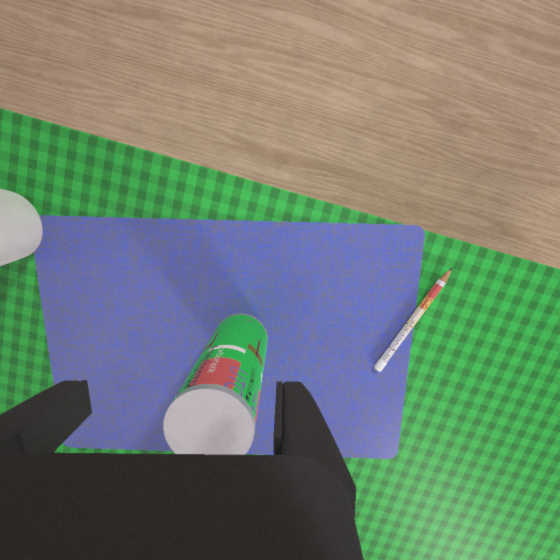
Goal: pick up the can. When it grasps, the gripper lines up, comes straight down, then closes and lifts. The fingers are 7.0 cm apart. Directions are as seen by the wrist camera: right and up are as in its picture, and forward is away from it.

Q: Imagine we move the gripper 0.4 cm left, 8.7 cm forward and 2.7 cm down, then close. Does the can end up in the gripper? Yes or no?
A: Yes

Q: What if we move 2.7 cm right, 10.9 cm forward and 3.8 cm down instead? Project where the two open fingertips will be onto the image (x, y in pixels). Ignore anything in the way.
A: (220, 391) and (315, 391)

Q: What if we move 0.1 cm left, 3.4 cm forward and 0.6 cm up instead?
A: (132, 357) and (275, 358)

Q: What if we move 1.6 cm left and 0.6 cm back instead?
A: (36, 402) and (231, 403)

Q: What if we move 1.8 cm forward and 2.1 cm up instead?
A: (118, 332) and (278, 333)
